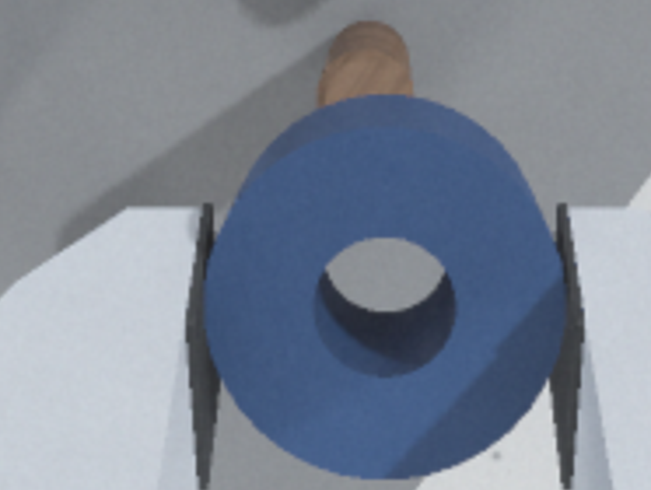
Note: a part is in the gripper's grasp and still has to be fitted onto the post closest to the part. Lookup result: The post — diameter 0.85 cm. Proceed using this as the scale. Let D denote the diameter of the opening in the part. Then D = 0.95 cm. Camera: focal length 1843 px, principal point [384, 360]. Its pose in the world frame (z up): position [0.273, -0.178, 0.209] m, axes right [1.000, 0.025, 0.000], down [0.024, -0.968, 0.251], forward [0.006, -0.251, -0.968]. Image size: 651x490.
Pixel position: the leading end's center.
[385, 251]

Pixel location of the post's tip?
[365, 100]

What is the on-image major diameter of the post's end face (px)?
79 px

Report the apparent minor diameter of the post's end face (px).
78 px

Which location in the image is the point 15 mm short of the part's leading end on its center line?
[384, 293]

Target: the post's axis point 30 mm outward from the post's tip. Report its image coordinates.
[360, 149]

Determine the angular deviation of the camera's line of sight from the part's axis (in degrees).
11°

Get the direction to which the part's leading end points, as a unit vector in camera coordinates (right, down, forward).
[0.00, -0.25, 0.97]

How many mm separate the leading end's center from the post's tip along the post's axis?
Hard to tell when looking along the axis: about 6 to 23 mm. A look from the side would help.

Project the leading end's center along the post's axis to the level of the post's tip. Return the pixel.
[385, 207]

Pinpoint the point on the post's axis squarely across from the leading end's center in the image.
[362, 130]

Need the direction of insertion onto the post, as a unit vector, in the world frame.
[0.00, 0.00, -1.00]

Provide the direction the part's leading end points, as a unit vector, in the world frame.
[0.00, 0.00, -1.00]

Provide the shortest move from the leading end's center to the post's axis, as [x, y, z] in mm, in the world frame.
[-2.0, 9.2, 0.0]

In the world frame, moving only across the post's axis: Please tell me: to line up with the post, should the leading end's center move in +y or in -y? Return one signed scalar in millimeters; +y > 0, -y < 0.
9.2

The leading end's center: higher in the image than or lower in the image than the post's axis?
lower

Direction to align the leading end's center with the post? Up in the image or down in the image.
up
